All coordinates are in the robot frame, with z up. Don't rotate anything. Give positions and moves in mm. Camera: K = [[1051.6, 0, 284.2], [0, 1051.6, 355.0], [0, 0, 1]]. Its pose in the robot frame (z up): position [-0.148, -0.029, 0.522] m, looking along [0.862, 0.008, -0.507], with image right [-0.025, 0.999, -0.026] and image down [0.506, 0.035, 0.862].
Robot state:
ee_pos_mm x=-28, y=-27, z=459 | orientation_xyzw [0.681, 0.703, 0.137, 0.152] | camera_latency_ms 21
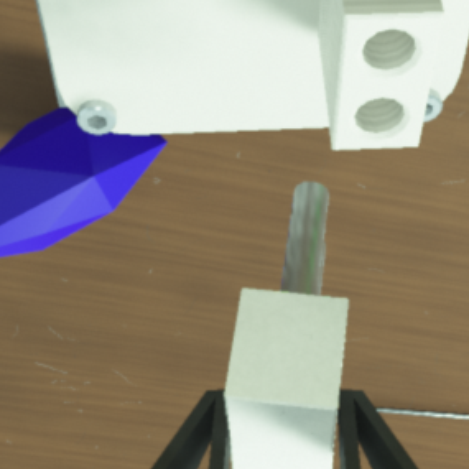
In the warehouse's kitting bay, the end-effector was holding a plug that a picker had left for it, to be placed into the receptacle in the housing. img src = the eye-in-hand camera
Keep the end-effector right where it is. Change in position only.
x=0, y=0, z=0

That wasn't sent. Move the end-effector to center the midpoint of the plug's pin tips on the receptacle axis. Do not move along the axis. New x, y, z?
x=-44, y=-17, z=458
